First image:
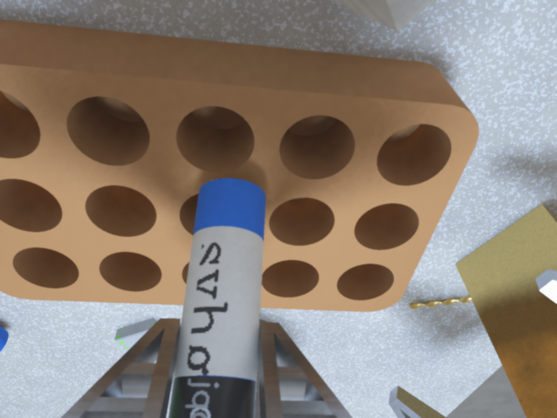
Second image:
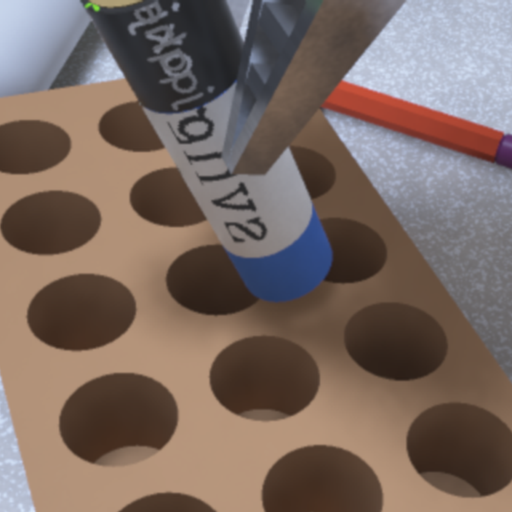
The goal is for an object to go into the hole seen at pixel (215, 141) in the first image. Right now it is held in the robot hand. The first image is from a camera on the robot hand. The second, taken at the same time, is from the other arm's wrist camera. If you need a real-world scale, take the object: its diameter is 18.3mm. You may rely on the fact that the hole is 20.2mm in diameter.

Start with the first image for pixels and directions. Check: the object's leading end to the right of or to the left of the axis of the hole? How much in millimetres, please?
5.8 mm right
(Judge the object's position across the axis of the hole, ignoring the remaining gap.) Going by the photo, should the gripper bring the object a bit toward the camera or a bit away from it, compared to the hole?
A bit toward the camera, 13.7 mm.
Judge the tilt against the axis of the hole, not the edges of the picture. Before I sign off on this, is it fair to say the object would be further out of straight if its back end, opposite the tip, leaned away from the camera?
Yes
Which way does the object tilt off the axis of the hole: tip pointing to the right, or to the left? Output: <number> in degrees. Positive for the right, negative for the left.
1
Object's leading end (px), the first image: (232, 194)
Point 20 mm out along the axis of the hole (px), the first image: (209, 189)
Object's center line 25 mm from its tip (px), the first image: (224, 282)
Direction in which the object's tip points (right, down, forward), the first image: [0.03, -0.88, 0.47]
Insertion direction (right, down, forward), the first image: [-0.04, -0.65, 0.76]
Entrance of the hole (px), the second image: (339, 249)
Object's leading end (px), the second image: (288, 265)
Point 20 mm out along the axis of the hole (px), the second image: (348, 171)
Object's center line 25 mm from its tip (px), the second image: (243, 175)
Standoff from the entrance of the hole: 4.4 mm
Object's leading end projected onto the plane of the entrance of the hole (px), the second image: (287, 281)
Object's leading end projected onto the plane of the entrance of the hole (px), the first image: (233, 184)
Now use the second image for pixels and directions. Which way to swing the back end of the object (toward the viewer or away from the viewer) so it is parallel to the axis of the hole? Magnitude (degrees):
8° away
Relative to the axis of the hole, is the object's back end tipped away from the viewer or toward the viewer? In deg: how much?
8° toward
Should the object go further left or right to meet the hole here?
right
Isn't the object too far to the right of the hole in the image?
No
